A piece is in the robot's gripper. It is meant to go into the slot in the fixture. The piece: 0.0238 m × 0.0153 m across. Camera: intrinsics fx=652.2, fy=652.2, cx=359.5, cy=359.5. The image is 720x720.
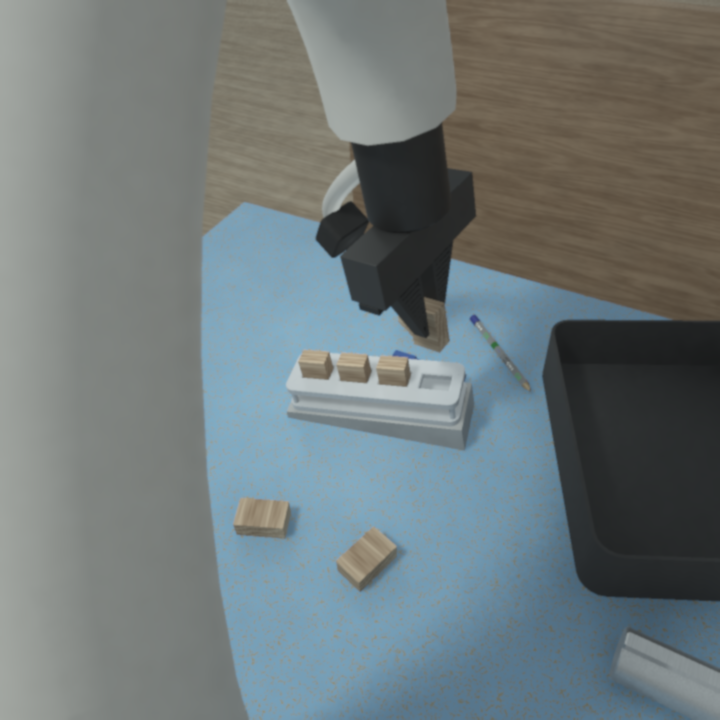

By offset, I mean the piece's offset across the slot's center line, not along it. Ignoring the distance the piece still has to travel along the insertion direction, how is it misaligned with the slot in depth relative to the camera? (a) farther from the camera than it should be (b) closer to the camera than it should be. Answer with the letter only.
a

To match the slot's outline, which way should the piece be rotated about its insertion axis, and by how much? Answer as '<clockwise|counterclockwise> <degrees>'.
counterclockwise 21

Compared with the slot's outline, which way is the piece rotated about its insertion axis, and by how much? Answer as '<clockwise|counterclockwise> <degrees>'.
clockwise 21

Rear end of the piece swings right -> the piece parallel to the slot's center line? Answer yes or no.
yes

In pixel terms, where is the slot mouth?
[435, 381]

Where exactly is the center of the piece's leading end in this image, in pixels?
[432, 342]

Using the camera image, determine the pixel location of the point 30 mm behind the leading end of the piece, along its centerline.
[427, 313]

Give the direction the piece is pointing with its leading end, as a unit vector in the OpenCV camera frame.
[0.20, 0.72, 0.67]

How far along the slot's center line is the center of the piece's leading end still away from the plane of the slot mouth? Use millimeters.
39.0 mm

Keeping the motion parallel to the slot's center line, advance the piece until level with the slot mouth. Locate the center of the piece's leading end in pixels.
[436, 377]
